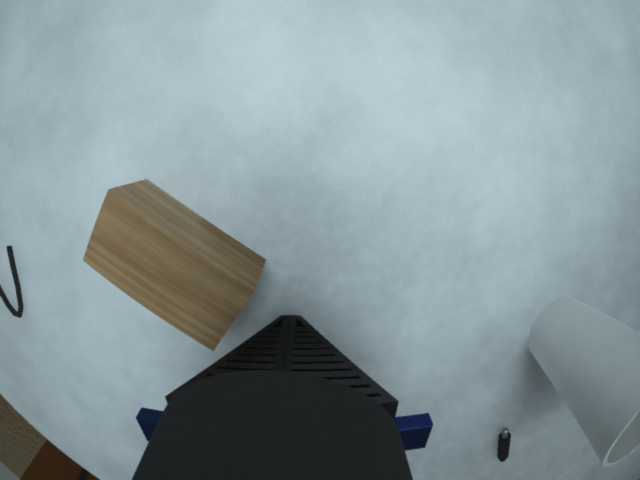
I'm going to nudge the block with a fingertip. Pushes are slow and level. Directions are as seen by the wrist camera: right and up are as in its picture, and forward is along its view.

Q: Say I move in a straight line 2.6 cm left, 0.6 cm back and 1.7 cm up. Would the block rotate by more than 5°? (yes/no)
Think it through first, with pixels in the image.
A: The push goes from (290, 321) to (234, 287).
In the image, it goes mostly left.
The center of mass is at (174, 260). Projected to the push's height, it's at (182, 253).
The push's line passes through the center of mass.
Pushing left, through the center of mass, slides it with almost no turn.
Answer: no

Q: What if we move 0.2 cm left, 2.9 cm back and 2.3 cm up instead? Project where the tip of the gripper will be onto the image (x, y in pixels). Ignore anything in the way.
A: (277, 283)

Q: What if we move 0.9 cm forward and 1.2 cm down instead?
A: (293, 338)

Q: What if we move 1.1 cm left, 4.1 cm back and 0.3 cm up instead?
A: (251, 339)
